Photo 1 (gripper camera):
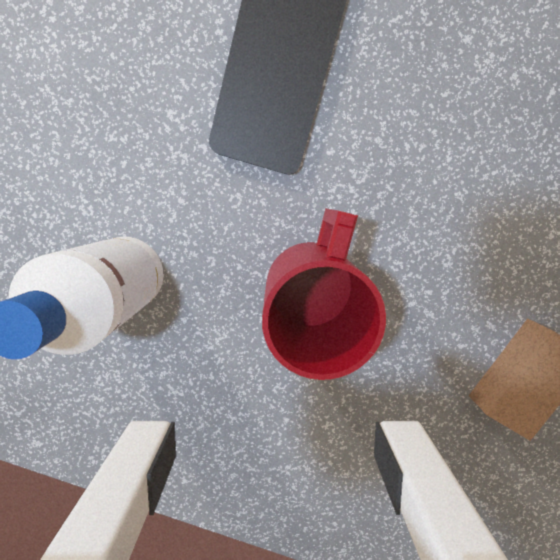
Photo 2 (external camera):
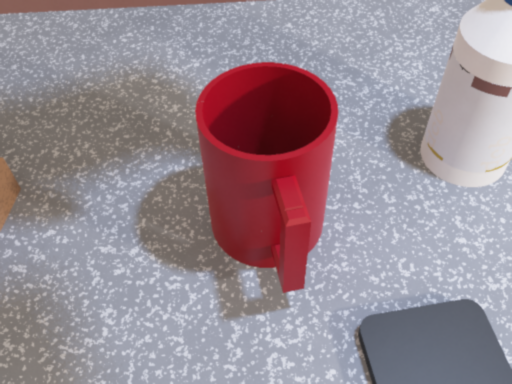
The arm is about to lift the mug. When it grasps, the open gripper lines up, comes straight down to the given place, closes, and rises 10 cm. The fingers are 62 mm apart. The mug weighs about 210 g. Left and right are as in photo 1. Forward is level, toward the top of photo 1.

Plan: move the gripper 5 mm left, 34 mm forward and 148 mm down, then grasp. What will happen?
A finger hits the mug on the way in.

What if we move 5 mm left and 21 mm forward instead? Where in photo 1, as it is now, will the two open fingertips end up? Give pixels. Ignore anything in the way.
(155, 374) and (361, 374)

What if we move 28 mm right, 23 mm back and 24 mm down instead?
(268, 454) and (430, 454)
